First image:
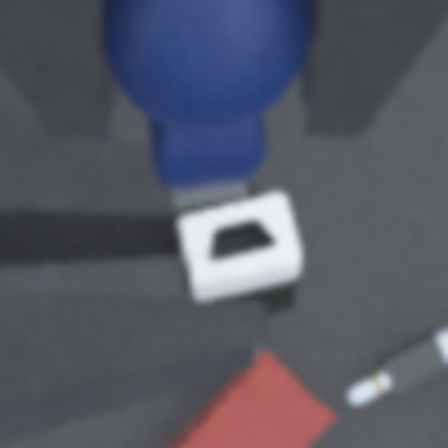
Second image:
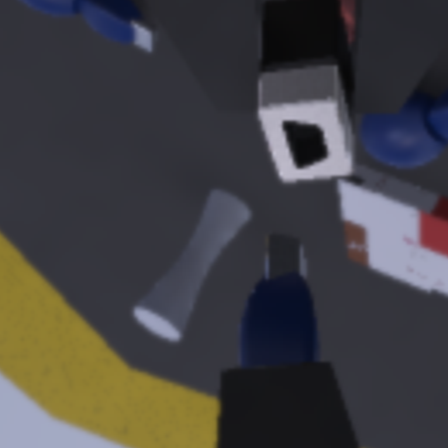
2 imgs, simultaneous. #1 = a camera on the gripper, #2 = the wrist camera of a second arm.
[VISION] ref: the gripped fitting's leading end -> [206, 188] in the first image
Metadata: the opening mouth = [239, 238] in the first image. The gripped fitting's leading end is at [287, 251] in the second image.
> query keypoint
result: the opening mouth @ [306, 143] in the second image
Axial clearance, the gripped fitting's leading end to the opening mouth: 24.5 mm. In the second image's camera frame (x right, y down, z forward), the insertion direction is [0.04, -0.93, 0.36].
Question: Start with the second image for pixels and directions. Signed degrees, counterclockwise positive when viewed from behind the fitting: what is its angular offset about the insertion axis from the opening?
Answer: -6.7
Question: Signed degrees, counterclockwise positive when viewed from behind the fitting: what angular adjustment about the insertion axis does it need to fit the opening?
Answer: +6.7
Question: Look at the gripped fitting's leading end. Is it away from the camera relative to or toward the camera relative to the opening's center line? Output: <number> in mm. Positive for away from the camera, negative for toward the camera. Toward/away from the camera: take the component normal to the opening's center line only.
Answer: -5.4
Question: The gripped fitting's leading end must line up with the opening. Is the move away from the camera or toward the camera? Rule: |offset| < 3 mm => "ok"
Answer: Away
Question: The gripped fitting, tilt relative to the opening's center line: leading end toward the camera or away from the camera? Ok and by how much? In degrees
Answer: Toward, 0.6°
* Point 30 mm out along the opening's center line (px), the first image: [242, 155]
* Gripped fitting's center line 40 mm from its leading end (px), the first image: [207, 46]
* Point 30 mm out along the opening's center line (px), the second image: [301, 302]
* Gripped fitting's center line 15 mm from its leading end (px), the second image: [282, 338]
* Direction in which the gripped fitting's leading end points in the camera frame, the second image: [0.04, -0.93, 0.35]
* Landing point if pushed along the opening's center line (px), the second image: [293, 120]
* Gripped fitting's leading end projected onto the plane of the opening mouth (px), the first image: [208, 253]
